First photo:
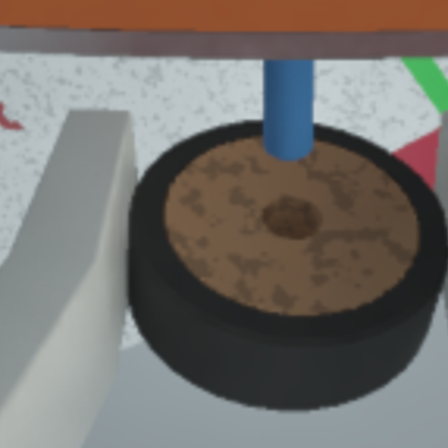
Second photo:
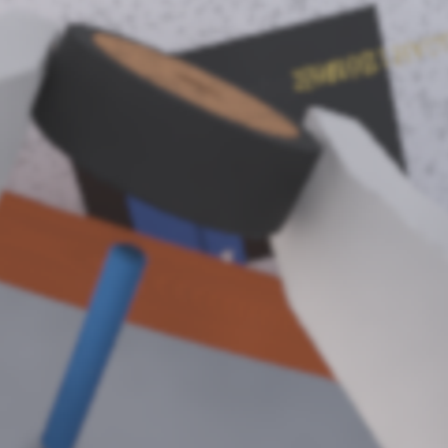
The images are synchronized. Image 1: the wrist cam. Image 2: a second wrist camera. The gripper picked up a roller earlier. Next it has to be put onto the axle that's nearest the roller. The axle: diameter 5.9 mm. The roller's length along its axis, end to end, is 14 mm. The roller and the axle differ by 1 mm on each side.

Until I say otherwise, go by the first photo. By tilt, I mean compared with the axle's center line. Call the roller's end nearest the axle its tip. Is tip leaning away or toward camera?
toward

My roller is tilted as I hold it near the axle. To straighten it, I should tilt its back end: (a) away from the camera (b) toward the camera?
b

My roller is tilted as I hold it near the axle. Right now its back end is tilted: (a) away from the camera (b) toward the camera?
a

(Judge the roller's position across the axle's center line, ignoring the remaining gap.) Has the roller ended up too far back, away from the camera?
Yes

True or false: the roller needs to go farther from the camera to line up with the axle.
False

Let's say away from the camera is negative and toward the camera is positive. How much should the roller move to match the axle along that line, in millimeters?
+2.2 mm

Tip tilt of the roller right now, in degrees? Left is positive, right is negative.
-6°

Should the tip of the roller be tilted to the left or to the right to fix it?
The tip should be tilted to the left.

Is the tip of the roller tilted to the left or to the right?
The tip is tilted to the right.
